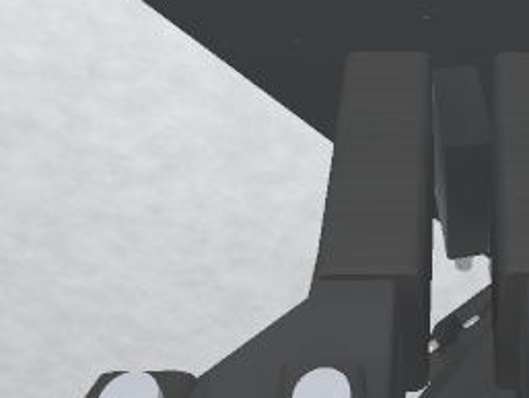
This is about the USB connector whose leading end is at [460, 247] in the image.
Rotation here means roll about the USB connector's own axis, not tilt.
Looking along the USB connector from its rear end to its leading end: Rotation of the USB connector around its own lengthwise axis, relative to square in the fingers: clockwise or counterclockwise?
counterclockwise
